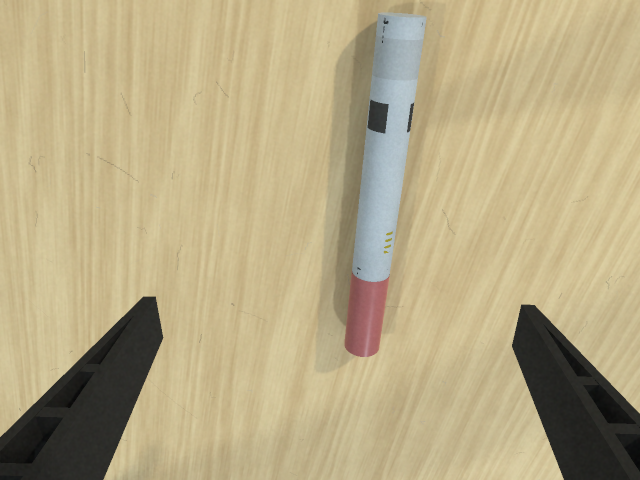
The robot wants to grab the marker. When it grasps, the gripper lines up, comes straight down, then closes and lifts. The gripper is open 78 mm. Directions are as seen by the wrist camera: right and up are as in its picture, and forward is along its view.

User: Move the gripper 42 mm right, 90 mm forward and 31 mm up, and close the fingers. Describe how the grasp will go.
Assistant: It's held firmly, and lifts cleanly.

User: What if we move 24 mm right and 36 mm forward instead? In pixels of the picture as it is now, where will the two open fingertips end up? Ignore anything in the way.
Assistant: (282, 298) and (553, 304)

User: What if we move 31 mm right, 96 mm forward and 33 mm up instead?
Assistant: (308, 202) and (501, 205)
